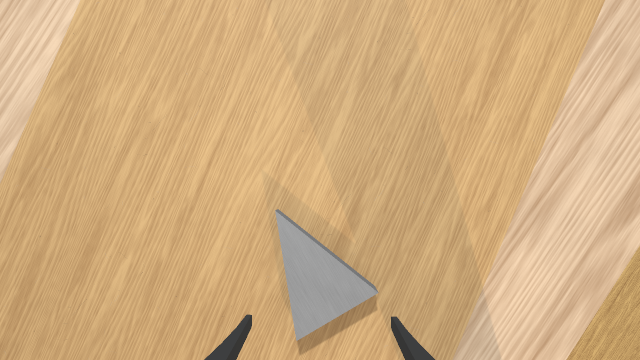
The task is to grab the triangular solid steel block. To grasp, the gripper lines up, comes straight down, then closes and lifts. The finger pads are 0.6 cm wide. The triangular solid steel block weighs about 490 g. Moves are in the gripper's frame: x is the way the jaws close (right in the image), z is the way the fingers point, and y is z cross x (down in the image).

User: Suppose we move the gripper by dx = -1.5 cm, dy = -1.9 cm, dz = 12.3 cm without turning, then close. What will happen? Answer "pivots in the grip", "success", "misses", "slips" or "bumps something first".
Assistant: pivots in the grip

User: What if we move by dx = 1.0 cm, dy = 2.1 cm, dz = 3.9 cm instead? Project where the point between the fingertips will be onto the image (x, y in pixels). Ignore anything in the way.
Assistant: (340, 328)

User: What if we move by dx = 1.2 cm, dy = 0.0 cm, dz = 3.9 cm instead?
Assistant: (343, 290)

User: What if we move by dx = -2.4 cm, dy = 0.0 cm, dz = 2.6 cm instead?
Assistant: (274, 297)

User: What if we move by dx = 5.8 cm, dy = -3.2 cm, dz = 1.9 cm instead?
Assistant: (440, 238)
